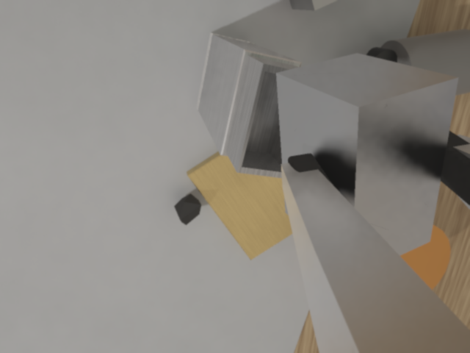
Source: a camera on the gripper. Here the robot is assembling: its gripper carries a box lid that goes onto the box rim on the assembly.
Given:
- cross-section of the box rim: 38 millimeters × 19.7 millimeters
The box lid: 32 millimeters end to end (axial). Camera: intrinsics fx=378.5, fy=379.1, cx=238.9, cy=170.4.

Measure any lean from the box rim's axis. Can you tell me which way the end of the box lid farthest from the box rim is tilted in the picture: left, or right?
Right
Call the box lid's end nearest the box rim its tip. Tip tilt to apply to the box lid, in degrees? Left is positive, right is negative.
-10.9°
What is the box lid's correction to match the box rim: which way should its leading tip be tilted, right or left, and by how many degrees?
Right, 10.9 degrees
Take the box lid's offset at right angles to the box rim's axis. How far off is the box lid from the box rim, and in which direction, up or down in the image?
2.6 mm up
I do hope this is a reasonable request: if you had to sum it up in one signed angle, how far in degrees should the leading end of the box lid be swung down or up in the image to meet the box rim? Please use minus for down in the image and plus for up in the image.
-2.4°
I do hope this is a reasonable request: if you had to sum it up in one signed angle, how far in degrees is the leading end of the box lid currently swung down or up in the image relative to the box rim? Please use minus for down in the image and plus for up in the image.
+2.4°
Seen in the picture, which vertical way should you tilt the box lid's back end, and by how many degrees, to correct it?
Up, 2.4°
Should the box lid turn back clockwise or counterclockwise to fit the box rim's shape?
clockwise
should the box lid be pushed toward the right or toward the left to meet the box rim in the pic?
toward the left
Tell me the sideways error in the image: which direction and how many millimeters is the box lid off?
Right, 5.5 mm
